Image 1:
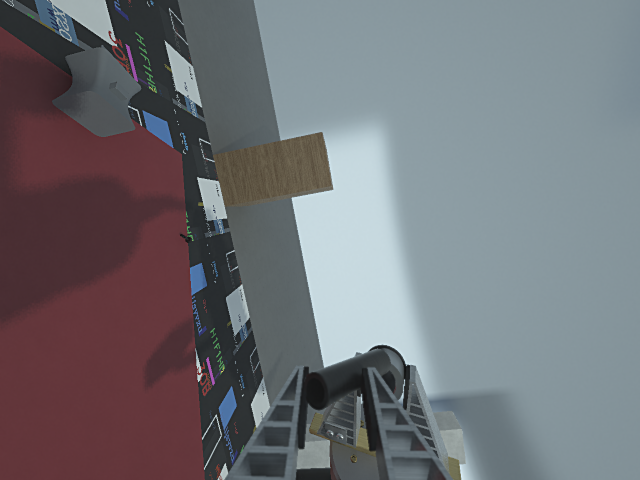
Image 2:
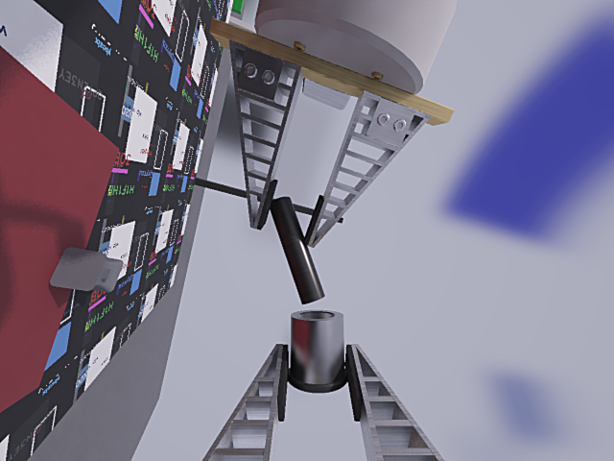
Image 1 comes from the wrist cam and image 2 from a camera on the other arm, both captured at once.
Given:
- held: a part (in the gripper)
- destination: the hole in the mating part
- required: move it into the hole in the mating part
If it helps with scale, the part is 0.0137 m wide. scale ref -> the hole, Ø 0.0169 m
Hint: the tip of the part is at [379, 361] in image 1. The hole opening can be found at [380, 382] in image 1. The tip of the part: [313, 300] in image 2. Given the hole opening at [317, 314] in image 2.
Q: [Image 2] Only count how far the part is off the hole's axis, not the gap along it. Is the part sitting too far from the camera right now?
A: Yes
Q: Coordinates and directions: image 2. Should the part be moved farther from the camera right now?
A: No
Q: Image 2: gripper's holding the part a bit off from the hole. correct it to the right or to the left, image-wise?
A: to the right
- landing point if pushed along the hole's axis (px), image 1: [380, 358]
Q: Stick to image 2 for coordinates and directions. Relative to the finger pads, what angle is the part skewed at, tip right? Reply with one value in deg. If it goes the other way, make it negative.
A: 37
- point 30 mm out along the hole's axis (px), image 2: [316, 253]
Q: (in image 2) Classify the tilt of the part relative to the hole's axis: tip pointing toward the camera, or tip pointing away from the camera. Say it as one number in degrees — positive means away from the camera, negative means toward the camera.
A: 0
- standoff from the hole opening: 5.2 mm
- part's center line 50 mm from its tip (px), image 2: [284, 216]
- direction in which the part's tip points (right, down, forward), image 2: [0.33, 0.93, -0.14]
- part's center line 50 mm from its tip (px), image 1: [329, 384]
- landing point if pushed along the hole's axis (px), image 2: [313, 309]
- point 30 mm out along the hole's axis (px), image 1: [374, 406]
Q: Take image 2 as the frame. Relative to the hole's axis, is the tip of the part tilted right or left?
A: right
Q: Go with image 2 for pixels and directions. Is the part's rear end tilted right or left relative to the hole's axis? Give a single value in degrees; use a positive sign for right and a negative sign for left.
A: -20
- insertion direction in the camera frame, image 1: [0.32, 0.14, 0.94]
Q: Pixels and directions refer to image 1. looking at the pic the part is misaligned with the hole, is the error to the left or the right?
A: to the left
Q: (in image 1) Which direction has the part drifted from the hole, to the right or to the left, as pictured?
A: It has drifted to the left.
